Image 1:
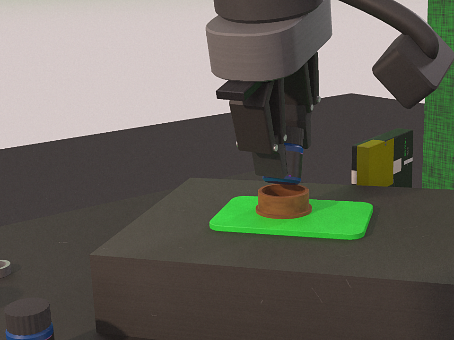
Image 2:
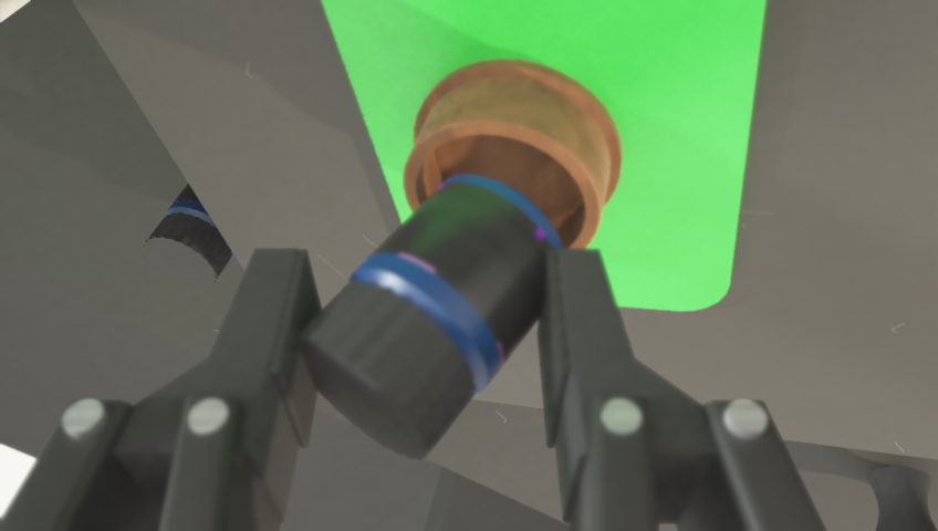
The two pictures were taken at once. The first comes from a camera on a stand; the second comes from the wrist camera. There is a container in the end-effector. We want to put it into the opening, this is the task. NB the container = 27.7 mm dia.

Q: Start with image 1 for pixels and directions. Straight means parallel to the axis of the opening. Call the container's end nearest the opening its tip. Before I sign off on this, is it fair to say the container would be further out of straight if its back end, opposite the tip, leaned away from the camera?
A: Yes
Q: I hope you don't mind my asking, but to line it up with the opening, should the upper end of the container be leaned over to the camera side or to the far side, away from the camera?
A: Camera side
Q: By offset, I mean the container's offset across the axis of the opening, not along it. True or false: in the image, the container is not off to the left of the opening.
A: False
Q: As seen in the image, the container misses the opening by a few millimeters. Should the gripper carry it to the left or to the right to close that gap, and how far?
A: To the right, 1.4 mm
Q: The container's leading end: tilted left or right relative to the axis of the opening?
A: left
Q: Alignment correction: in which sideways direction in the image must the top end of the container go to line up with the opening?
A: Left
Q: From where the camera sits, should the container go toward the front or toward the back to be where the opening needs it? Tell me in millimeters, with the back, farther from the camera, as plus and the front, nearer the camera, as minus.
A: +2.3 mm
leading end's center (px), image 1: (281, 183)
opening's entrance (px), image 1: (283, 190)
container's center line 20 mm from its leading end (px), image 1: (283, 155)
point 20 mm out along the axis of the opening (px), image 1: (282, 163)
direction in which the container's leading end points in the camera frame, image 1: [-0.09, 0.99, -0.09]
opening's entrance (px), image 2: (498, 204)
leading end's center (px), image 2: (505, 231)
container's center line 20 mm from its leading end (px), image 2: (437, 309)
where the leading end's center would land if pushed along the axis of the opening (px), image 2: (512, 208)
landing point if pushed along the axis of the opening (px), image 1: (281, 191)
